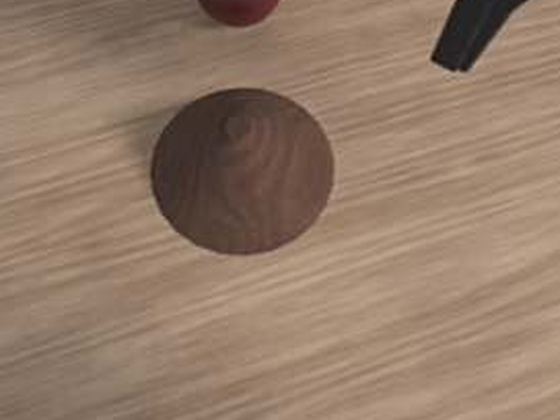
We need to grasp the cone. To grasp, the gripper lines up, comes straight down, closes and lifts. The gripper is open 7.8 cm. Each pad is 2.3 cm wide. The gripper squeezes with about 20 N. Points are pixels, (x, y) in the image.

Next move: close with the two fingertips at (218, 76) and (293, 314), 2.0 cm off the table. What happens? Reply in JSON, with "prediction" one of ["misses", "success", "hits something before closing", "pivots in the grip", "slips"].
{"prediction": "slips"}
